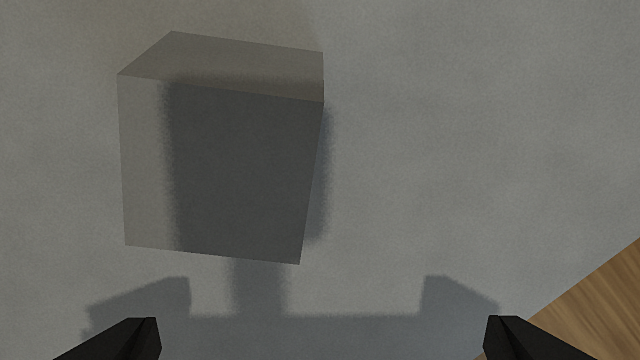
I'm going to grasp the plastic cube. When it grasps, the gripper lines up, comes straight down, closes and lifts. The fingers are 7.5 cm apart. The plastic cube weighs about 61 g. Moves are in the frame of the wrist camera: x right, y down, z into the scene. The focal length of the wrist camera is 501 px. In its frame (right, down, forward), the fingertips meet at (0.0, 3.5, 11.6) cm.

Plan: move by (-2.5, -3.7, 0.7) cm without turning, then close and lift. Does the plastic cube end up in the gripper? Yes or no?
Yes
